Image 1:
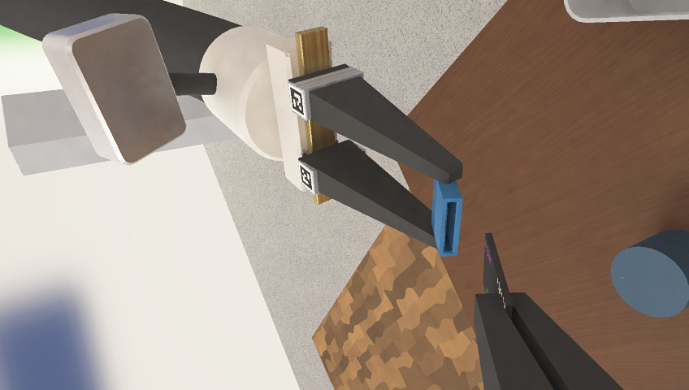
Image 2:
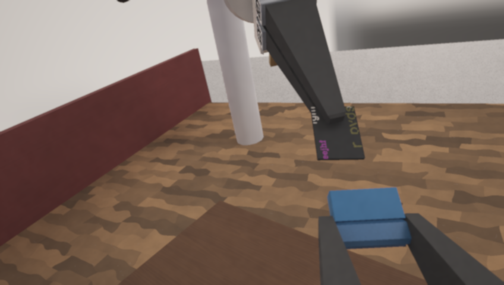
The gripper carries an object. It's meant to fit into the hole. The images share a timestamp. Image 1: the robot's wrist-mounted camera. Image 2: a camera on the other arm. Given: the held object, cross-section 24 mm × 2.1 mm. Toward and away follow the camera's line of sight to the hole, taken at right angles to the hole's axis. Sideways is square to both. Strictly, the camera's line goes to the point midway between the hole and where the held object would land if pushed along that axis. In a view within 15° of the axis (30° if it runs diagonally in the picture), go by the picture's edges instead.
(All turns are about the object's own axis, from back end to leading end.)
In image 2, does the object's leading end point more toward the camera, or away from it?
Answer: toward

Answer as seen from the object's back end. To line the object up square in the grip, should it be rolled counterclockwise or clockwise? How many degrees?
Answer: clockwise, 4 degrees

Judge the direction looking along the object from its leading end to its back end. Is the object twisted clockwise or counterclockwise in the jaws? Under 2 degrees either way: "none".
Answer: clockwise
